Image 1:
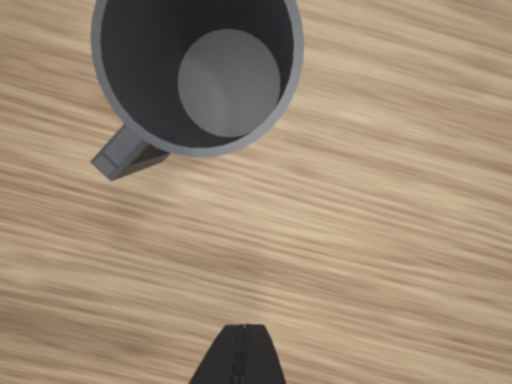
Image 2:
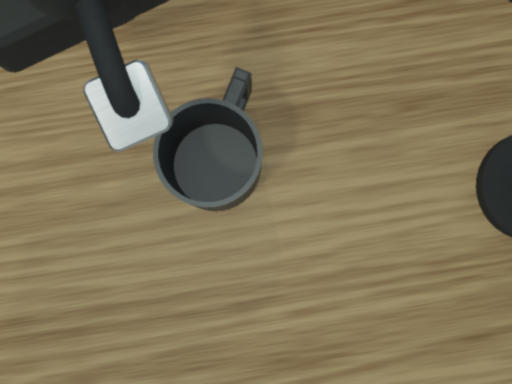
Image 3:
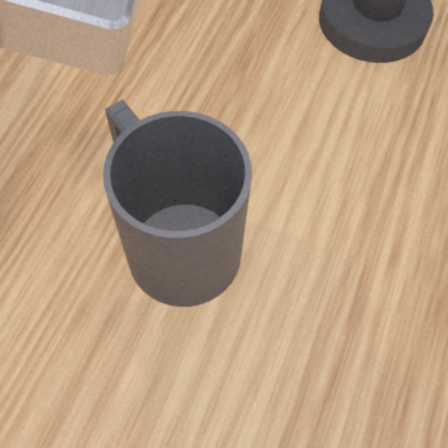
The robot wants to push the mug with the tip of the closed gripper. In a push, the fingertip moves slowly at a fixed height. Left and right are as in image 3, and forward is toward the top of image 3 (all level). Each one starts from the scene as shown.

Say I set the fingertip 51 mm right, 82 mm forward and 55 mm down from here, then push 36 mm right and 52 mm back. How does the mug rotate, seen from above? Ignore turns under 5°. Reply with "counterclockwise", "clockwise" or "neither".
neither

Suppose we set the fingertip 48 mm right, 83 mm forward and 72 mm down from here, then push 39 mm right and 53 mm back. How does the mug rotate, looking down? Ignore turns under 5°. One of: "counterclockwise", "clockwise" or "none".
none

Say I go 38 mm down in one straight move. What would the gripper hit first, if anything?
Nothing

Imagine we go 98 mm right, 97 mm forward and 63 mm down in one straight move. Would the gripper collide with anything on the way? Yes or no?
Yes
